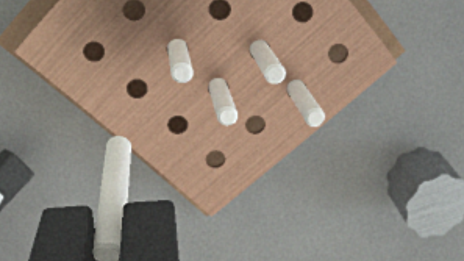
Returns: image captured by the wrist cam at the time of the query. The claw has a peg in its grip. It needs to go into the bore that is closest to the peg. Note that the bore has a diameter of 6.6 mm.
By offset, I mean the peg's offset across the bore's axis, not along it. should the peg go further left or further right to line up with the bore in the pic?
further right

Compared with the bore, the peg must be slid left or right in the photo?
Right

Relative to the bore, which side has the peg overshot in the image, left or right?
Left

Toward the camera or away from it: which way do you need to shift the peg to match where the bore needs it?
Away

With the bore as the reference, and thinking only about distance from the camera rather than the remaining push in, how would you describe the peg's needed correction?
Further from the camera

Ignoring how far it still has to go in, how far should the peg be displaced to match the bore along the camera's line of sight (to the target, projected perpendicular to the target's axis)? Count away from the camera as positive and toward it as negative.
+2 mm

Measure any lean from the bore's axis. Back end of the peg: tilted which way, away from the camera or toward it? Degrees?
Away from the camera, 7°

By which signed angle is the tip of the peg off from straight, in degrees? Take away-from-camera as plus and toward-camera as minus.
-7°

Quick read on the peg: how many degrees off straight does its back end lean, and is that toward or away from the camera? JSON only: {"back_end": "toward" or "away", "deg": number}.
{"back_end": "away", "deg": 7}
